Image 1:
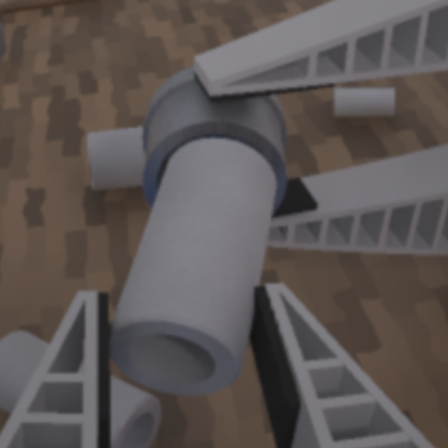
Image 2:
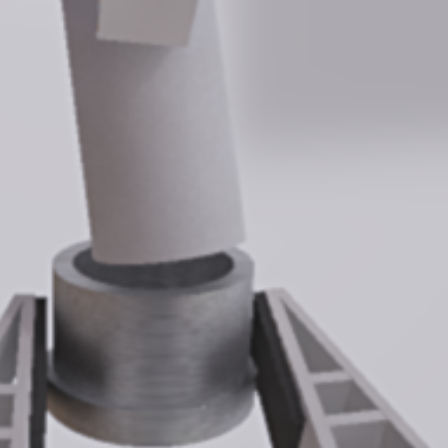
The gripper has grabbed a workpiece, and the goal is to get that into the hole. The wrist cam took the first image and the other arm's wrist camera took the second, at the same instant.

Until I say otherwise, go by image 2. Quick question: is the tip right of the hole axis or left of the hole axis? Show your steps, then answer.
Tip at [169, 248], hole at [153, 261]
Gap along the axis ≈ 2.6 mm
Pushed straight in, it lands at [169, 263]
Its miss has a component of 15.9 px right
Scale that way ≈ 6.37 px/mm
Offset = 15.9 / 6.37 = 2.5 mm
Final answer: right

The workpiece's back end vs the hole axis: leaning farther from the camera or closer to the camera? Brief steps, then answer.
If it were straight, the workpiece would be seen about 72° from end-on
It's seen about 81° from end-on
Its back end leans 81 - 72 = 9° farther from the camera, so its tip points closer to the camera
Final answer: farther

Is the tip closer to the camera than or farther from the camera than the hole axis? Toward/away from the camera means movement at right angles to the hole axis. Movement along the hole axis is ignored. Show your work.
Image 2: tip at [169, 248], hole at [153, 261]
Image 1: tip at [220, 181], hole at [214, 183]
Let g be the gap along the axis, d the offset away from image 2's camera, and s the offset to the right in image 2
s ≈ 2.5 mm
In image 2 it looks 2.2 mm out along the axis: 0.95 g + 0.32 d = 2.2
In image 1 it looks 1.3 mm across the axis (right is positive): -0.99 d + 0.17 s = 1.3
Solving: g = 2.6 mm, d = -0.9 mm
Final answer: closer

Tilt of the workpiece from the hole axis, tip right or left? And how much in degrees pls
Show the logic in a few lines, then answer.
Tip at [169, 248]
30 mm back along its center line: [145, 58]
If it were straight, that would be at [173, 56]
The difference has a component of 27.7 px left
At about 6.5 px/mm, that's 27.7 / 6.5 = 4.3 mm
Its back end leans asin(4.3 / 30) = 8° that way, so its tip points right
Final answer: right, 8 deg

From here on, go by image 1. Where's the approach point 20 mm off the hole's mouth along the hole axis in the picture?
[214, 241]

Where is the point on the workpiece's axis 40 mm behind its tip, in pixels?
[181, 328]

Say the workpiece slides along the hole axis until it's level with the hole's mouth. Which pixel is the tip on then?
[220, 174]
